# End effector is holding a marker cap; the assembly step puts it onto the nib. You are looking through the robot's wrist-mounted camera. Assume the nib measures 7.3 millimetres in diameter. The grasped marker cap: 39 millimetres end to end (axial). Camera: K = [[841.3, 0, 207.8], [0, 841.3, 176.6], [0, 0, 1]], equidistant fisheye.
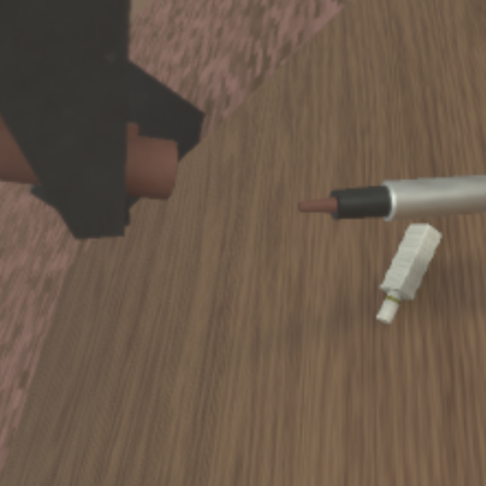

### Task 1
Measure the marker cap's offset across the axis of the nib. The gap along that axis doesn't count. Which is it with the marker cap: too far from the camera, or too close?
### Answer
Too close to the camera, 6.3 mm.
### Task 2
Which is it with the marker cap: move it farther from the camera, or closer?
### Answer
Move it farther from the camera, 6.3 mm.
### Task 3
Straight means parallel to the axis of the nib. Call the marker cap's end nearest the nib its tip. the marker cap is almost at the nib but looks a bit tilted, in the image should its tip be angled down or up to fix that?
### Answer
its tip should be angled up.
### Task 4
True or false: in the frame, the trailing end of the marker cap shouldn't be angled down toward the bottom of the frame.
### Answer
False
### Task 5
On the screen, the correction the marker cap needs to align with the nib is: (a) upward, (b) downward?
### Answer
(b) downward
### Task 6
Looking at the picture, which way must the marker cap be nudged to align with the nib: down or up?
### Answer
Down
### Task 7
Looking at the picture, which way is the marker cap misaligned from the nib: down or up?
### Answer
Up
